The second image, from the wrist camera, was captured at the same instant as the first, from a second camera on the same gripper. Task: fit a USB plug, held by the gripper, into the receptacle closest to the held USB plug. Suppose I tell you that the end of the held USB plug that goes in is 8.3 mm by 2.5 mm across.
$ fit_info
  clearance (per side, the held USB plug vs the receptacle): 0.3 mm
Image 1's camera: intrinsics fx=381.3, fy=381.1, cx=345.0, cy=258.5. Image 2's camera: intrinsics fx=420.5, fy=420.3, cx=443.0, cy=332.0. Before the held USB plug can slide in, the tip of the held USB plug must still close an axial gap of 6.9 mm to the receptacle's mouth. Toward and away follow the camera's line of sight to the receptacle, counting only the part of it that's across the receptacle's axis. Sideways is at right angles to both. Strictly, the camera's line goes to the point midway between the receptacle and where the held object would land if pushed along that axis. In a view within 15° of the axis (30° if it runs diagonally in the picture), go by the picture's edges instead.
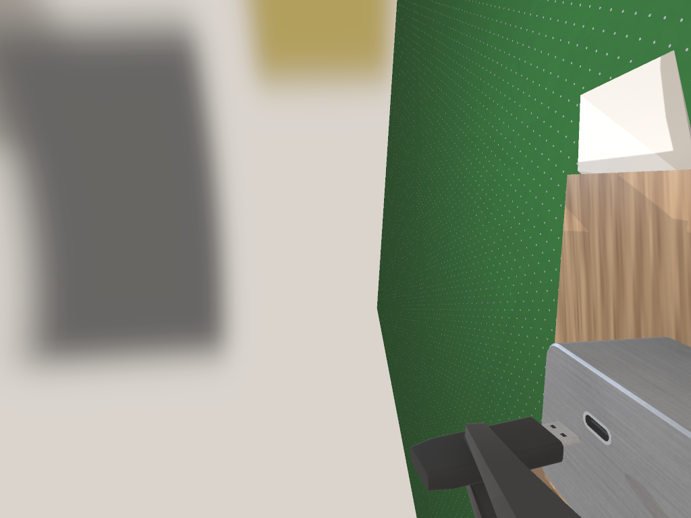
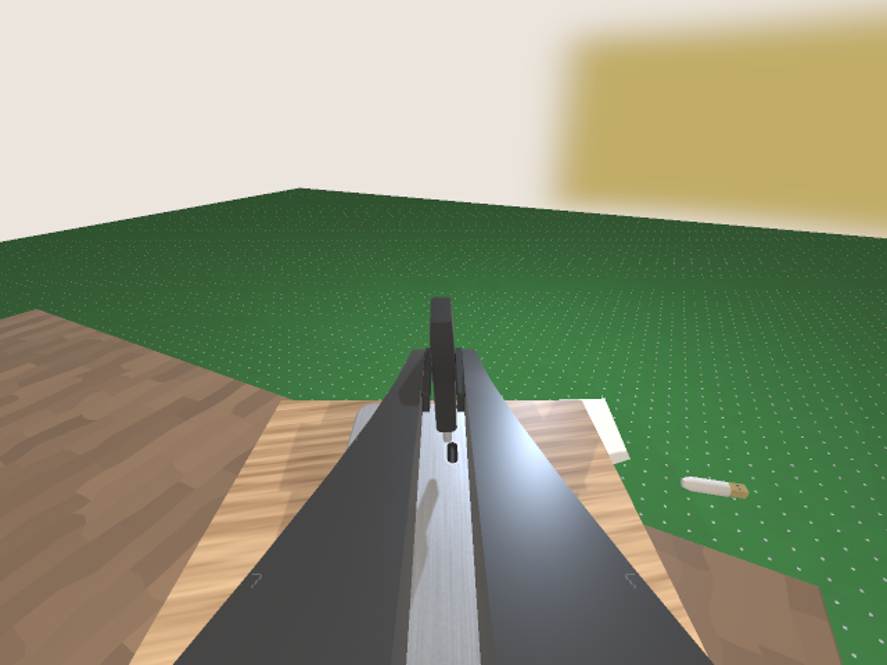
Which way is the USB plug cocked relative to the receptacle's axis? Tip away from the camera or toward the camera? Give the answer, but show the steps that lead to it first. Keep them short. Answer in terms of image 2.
Tip at x=447, y=432
30 mm back along its center line: x=443, y=352
If it were straight, that would be at x=447, y=342
The difference has a component of 8.6 px toward the camera
At about 1.88 px/mm, that's 8.6 / 1.88 = 4.6 mm
Its tail end leans asin(4.6 / 30) = 9° that way, so its tip points away from the camera
Final answer: Away

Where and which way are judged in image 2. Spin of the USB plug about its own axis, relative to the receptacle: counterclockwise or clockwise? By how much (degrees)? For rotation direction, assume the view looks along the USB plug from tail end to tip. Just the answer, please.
0 degrees
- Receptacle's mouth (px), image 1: x=596, y=427
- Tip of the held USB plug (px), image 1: x=568, y=432
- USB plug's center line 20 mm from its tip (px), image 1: x=502, y=448
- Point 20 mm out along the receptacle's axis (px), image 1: x=523, y=432
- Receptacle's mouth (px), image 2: x=452, y=452
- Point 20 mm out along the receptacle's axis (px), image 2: x=453, y=397
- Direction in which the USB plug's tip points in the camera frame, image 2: [0.04, 0.81, 0.58]
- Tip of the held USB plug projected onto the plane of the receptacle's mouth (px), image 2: x=447, y=450
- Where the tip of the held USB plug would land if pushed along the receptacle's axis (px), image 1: x=593, y=430

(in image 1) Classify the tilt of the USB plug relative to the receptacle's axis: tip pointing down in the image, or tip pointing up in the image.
Up

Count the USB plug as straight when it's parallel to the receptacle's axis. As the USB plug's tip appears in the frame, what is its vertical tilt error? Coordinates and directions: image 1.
Tip tilted up
